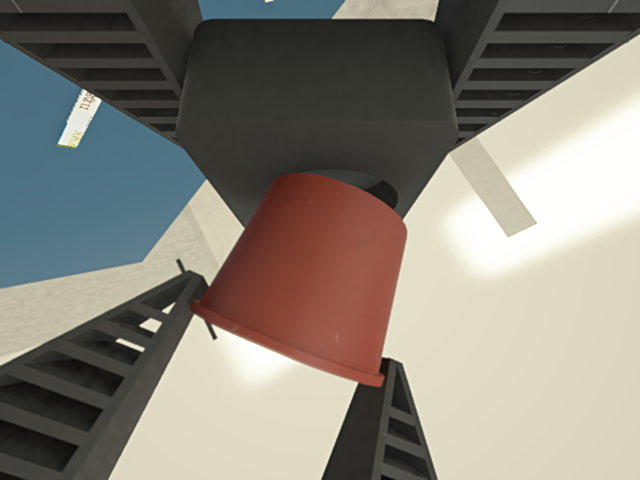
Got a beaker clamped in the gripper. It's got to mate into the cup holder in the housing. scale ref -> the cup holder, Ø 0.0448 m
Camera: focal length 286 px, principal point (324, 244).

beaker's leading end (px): (337, 216)
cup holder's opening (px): (330, 205)
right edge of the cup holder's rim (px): (396, 204)
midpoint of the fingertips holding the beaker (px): (296, 320)
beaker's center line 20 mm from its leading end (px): (311, 279)
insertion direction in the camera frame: [0.00, -0.95, 0.30]
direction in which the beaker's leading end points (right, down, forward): [0.36, -0.89, 0.27]
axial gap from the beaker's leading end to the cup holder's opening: 8.6 mm
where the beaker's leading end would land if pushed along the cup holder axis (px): (336, 190)
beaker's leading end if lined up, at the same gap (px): (331, 229)
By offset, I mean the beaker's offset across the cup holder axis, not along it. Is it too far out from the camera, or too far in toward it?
Too far in toward the camera, 10.7 mm.
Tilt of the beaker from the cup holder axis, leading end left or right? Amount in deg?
21° right
